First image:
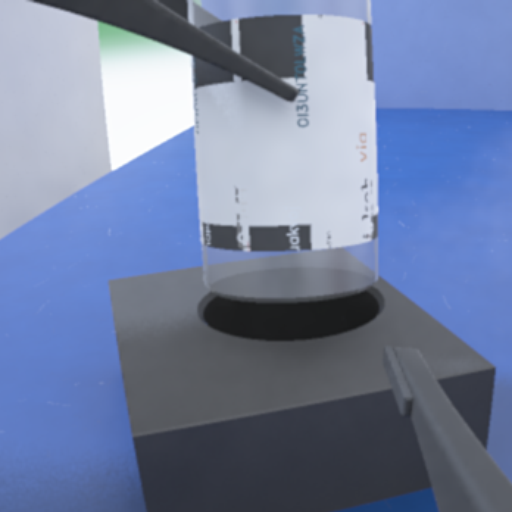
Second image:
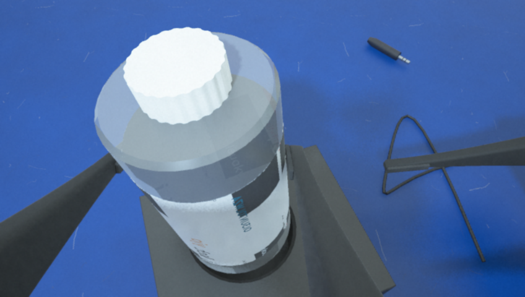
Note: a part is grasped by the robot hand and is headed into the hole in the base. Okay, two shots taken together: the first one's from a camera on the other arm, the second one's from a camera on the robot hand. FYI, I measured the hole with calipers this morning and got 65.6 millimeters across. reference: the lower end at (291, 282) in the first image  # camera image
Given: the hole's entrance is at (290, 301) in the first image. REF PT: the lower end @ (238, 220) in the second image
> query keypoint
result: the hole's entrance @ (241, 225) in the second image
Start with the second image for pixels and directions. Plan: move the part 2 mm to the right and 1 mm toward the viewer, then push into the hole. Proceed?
No. Swing the part's top 8° to the right, pivoting on its lower end. Then make that move, and guide it straight in.
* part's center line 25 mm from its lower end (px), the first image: (288, 215)
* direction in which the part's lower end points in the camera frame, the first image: [0.04, 0.95, 0.31]
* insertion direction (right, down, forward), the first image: [0.05, 0.90, 0.43]
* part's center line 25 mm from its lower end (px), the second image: (231, 203)
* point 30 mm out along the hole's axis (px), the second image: (241, 205)
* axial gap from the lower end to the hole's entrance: 7 mm
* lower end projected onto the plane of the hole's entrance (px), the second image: (238, 225)
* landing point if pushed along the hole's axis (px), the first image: (292, 299)

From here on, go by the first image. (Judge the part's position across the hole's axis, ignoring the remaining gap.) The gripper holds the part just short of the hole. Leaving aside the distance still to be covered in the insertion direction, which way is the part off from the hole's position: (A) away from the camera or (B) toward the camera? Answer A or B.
A

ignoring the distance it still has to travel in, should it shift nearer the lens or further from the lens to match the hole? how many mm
nearer the lens, 2 mm
